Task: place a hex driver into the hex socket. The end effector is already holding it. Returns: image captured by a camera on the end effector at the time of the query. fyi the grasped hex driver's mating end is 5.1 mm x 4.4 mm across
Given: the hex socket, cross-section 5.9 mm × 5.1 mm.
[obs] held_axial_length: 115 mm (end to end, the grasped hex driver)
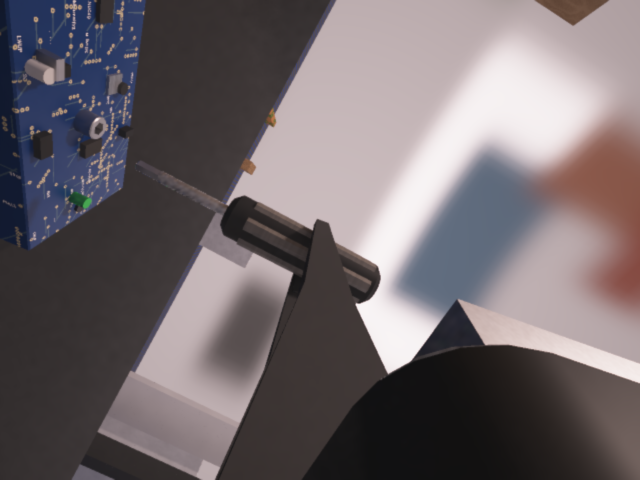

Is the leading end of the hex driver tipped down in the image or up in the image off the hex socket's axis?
up
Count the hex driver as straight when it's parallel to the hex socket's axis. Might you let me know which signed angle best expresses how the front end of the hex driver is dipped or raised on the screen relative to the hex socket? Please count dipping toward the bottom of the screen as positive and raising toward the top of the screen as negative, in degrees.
-2°
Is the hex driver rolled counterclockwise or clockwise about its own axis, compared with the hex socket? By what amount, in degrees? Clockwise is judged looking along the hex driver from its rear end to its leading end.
Unclear from this view: probably between 37° clockwise and 4° clockwise. I'd look again from closer, or from another side.
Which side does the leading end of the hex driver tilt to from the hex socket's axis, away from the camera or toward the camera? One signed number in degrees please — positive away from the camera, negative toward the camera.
2
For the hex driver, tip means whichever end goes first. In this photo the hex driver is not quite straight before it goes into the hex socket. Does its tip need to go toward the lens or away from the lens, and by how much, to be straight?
Toward the lens, 2°
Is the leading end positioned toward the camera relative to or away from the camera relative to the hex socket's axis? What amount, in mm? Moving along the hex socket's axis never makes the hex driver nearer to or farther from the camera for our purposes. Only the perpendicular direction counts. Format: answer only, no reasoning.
toward, 5.1 mm
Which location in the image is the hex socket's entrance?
(98, 128)
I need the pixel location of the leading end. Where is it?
(138, 165)
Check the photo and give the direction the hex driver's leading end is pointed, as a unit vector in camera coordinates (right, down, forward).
[-0.88, -0.46, -0.11]
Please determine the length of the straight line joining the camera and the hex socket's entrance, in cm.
17.4 cm
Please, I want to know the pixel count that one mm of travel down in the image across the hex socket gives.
2.3
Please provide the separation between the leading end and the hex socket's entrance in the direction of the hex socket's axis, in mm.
22.6 mm
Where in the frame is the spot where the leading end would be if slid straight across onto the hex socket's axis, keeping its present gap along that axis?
(149, 153)
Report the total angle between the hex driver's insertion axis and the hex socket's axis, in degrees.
3°
